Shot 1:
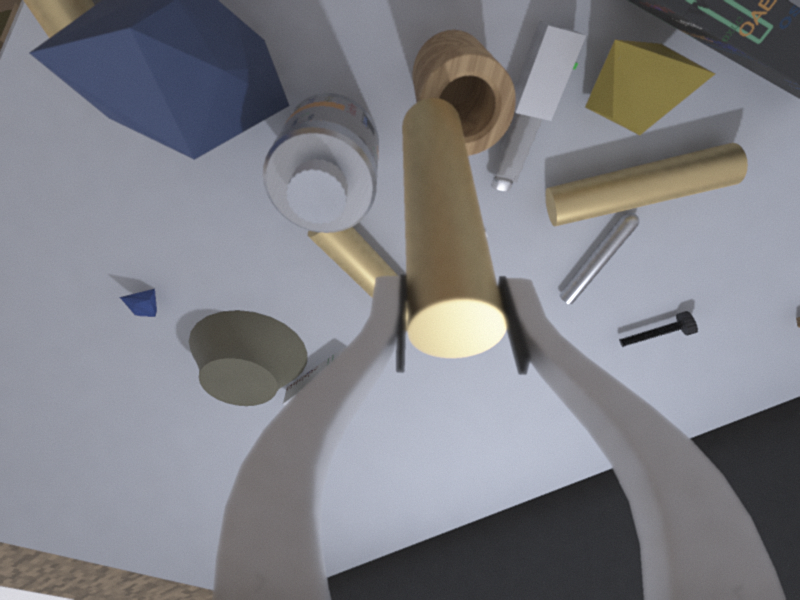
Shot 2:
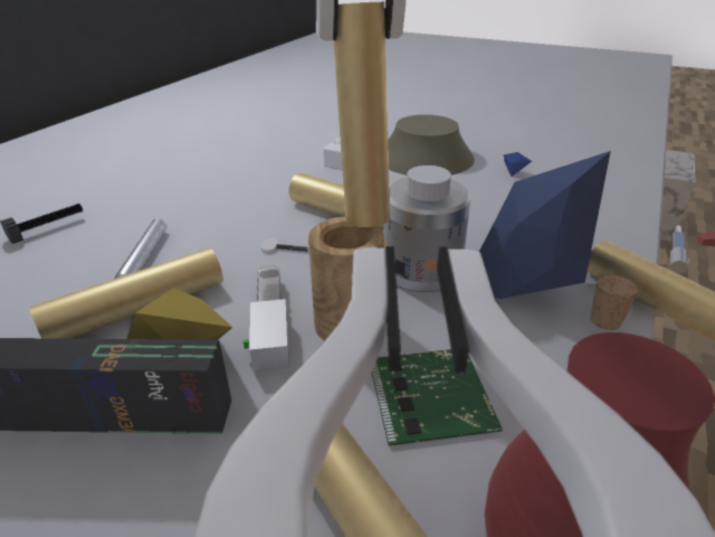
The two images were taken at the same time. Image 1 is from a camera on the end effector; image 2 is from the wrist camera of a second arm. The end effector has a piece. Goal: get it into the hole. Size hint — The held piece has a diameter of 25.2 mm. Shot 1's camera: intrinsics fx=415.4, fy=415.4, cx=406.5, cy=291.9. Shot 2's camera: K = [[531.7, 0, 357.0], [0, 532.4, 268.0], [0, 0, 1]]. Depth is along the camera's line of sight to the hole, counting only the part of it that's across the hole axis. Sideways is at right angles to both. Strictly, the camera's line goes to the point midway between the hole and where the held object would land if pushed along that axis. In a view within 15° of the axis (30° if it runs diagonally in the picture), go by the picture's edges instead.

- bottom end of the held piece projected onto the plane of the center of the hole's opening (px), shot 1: (430, 125)

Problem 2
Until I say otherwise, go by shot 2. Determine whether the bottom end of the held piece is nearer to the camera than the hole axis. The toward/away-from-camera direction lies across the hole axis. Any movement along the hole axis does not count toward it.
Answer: no

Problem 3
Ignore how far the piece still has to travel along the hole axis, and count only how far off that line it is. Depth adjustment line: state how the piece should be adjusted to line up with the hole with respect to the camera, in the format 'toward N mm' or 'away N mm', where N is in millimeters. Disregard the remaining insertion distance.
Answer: toward 11.4 mm
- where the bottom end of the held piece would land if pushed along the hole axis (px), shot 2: (368, 224)

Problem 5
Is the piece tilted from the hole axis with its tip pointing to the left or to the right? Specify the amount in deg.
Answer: 3° right
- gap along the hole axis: 3.3 mm
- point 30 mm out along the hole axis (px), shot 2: (345, 184)
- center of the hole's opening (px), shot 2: (346, 234)

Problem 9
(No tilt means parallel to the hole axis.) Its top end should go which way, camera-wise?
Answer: Toward the camera.

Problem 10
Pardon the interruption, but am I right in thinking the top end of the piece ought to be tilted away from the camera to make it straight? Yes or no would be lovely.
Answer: No
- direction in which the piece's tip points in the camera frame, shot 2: [0.05, 0.90, 0.43]

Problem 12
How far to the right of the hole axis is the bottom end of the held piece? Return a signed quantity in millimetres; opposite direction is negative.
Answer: 12.1
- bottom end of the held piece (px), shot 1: (431, 127)
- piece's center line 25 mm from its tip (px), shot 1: (435, 158)
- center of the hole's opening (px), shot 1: (466, 109)
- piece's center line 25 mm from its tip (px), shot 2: (365, 175)
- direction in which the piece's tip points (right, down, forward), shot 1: [-0.02, -0.75, 0.66]
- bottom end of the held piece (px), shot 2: (368, 219)
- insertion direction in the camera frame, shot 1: [-0.03, -0.64, 0.77]

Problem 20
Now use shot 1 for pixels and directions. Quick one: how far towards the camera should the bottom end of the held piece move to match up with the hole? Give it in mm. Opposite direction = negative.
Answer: 0.1
